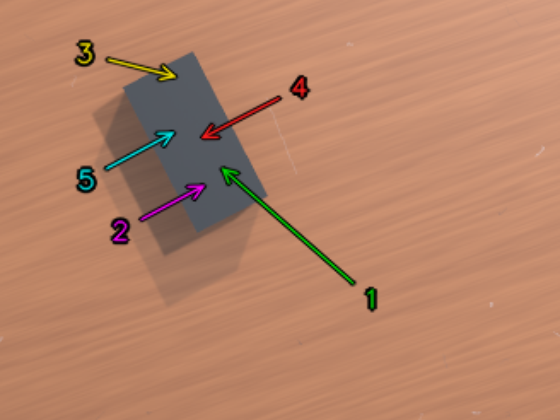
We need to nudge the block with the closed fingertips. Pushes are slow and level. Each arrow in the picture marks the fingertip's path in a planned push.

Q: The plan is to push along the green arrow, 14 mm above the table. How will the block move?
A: It slides along with almost no turn.
